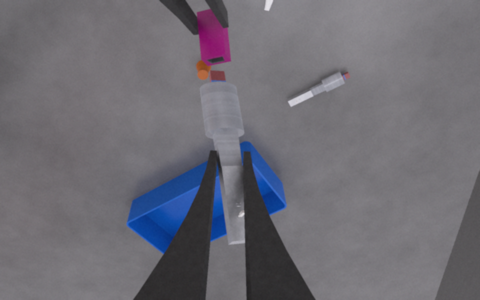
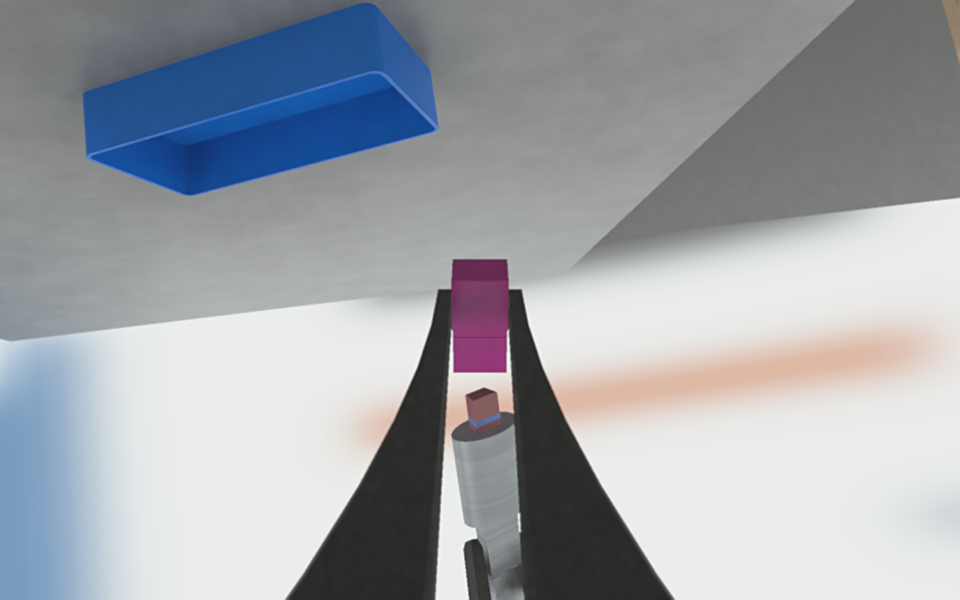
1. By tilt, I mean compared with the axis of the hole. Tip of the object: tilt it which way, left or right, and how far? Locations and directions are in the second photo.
7° to the right
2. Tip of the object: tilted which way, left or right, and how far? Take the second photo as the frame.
7° to the left
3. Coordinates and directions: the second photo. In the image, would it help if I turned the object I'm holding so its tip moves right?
Yes
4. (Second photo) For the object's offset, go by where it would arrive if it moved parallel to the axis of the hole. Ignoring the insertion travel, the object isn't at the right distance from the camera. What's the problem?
It's too close to the camera.
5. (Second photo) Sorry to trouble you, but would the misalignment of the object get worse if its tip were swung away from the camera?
Yes
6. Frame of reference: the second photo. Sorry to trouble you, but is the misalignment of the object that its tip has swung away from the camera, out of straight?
Yes
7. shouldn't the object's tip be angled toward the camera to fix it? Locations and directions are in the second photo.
yes
